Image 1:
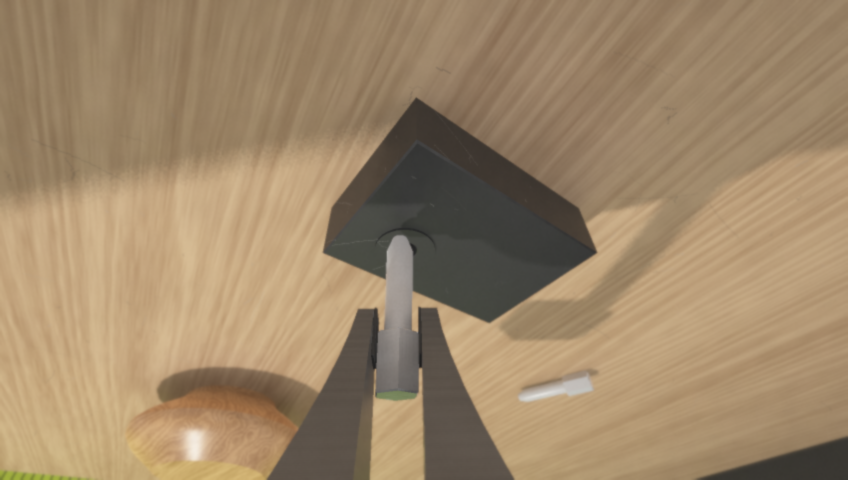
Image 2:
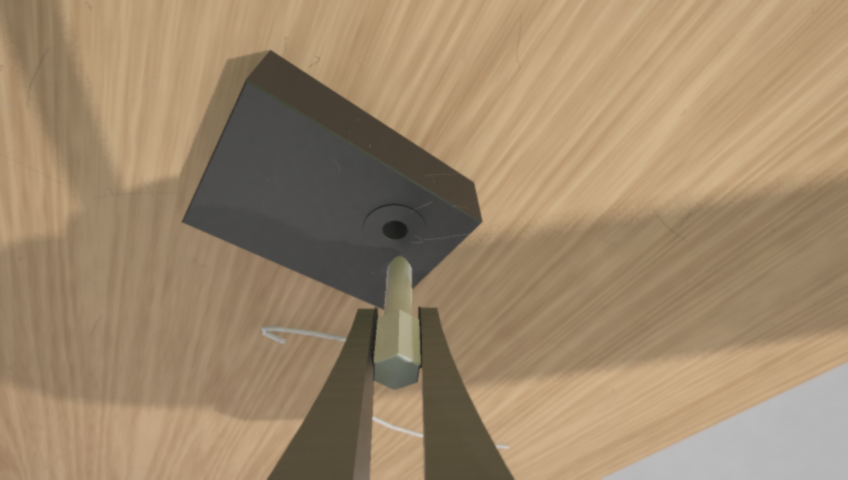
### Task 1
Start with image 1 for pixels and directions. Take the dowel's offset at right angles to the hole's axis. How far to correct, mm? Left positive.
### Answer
-1.9 mm

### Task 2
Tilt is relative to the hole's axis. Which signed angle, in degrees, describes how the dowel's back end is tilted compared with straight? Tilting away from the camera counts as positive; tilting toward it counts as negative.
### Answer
+11°

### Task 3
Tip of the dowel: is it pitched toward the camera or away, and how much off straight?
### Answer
Toward, 11°

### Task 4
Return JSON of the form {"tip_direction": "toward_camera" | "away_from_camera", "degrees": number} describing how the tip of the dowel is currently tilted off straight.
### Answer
{"tip_direction": "toward_camera", "degrees": 11}

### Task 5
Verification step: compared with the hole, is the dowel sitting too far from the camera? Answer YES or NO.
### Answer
NO

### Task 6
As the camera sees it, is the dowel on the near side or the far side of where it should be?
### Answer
the near side

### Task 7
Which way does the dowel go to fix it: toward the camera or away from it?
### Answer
Away from the camera, 11.5 mm.
